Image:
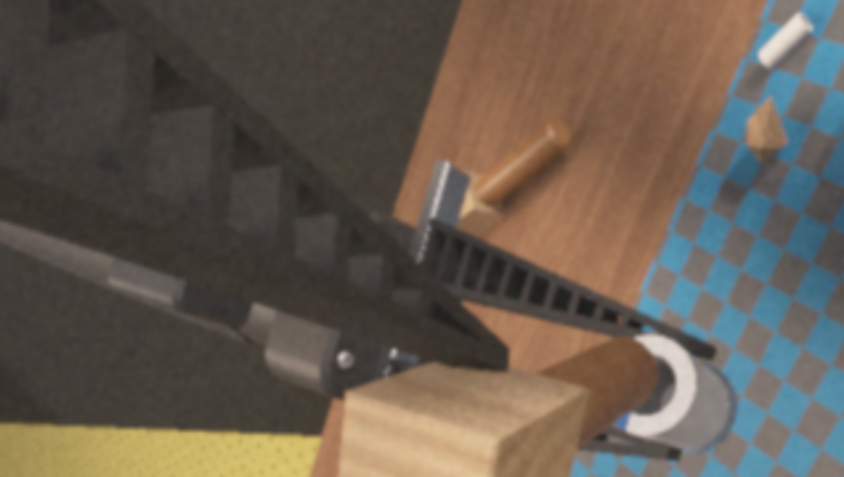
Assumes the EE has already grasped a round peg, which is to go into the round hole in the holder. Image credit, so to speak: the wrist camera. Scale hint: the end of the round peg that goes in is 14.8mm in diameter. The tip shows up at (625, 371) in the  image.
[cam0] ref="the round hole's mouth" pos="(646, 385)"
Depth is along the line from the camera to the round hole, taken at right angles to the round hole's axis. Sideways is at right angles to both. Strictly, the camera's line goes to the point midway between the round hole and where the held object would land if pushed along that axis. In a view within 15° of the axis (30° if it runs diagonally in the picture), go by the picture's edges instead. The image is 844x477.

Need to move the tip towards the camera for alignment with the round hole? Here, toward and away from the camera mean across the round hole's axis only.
no
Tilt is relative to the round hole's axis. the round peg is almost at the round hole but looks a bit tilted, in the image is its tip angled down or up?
its tip is angled up.
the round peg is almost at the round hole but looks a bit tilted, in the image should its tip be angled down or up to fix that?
its tip should be angled down.
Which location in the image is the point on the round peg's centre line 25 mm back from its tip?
(585, 394)
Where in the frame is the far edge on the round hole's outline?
(620, 371)
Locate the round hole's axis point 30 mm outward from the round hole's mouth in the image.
(606, 363)
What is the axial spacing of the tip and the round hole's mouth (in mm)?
26.7
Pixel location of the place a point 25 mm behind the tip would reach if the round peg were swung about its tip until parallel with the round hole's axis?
(585, 349)
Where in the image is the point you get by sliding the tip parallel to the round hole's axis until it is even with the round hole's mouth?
(659, 389)
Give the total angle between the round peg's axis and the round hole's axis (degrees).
19
